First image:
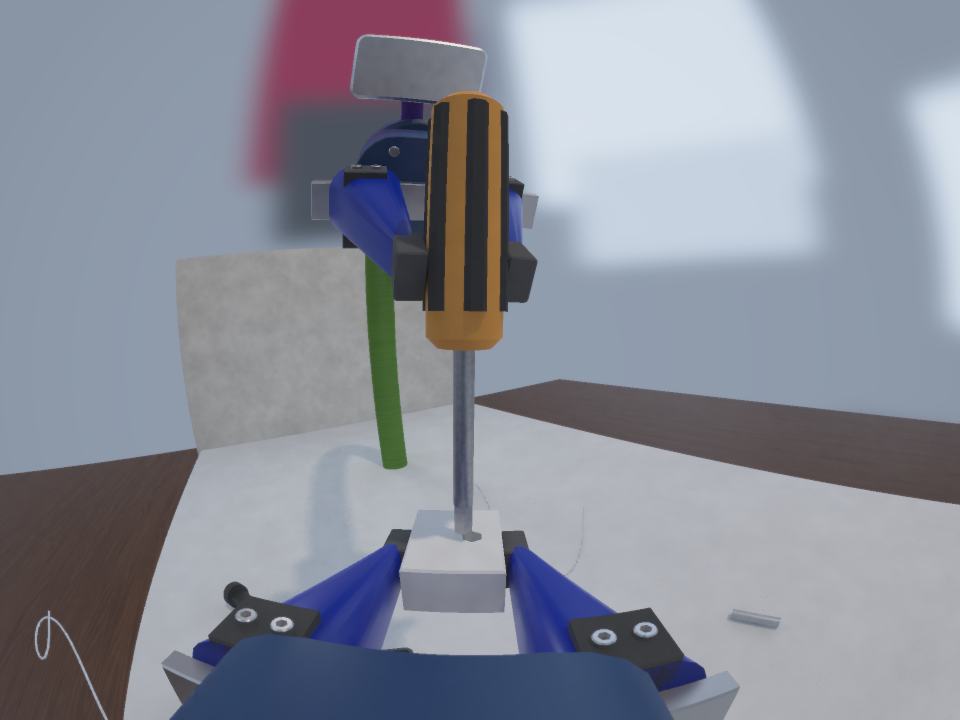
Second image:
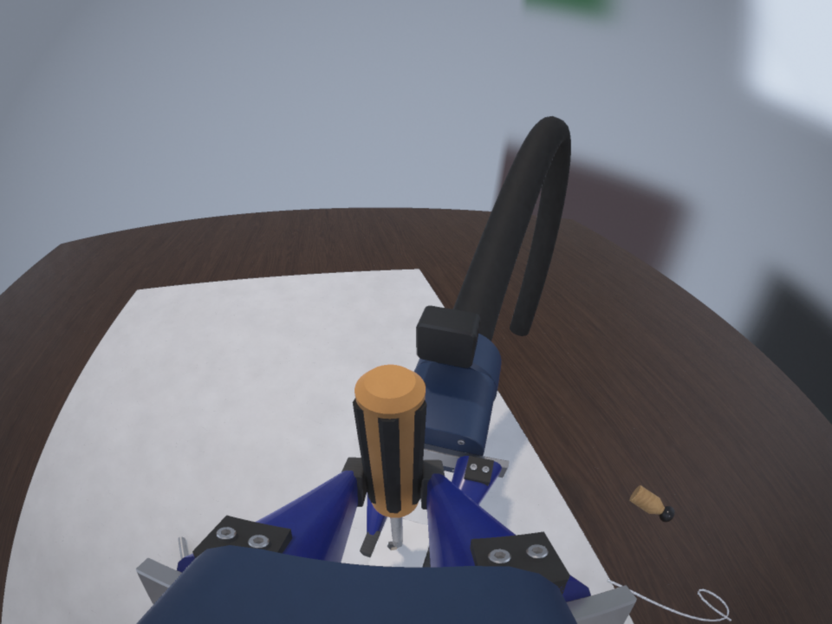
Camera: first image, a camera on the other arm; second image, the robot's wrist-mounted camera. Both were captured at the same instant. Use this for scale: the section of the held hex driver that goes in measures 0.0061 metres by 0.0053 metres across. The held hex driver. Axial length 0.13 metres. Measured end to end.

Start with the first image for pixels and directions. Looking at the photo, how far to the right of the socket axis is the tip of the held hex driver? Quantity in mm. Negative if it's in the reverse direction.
-3
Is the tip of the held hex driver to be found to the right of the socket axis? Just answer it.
No
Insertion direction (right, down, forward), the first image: [0.00, 1.00, 0.10]
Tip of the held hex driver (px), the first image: (463, 530)
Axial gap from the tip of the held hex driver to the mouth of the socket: 3 mm
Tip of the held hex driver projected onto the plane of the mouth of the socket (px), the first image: (463, 538)
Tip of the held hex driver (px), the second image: (397, 543)
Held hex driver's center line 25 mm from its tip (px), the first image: (463, 458)
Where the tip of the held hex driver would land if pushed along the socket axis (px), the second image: (398, 545)
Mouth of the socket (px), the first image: (471, 536)
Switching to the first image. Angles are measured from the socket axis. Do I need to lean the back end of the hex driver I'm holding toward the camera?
No.
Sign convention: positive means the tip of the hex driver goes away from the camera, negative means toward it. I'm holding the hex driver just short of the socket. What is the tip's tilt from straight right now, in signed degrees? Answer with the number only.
3
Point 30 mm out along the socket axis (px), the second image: (390, 528)
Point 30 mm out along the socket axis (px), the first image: (471, 449)
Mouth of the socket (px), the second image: (392, 545)
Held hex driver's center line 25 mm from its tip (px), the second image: (396, 527)
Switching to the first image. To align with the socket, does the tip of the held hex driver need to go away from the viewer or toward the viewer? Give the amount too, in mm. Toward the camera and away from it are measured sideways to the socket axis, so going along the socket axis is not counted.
1 mm away
